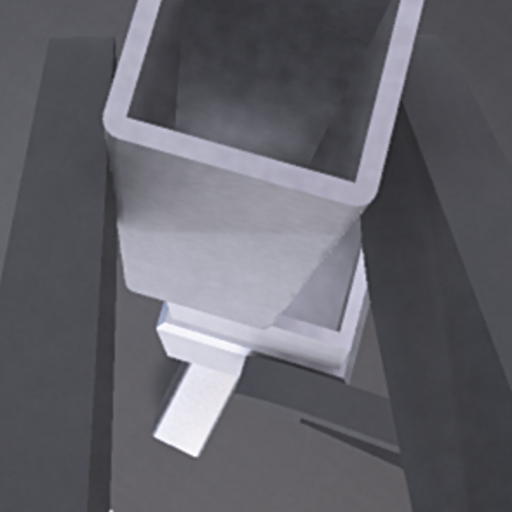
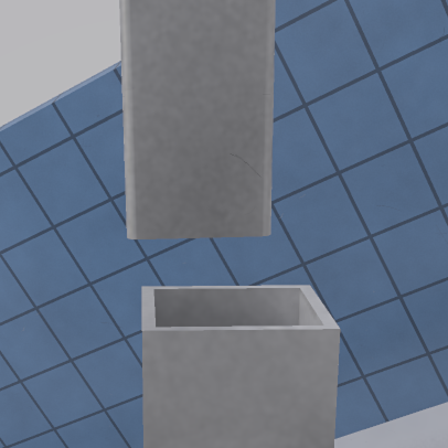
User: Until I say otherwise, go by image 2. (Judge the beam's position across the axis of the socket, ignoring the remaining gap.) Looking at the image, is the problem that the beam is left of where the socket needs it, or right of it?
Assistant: It's left of it.

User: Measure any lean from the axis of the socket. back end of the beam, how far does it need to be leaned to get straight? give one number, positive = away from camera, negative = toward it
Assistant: +3°

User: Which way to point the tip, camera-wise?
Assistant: Toward the camera.

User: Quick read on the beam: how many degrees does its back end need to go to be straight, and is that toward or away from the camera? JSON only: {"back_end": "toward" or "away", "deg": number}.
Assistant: {"back_end": "away", "deg": 3}

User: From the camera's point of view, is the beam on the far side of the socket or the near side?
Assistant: The far side
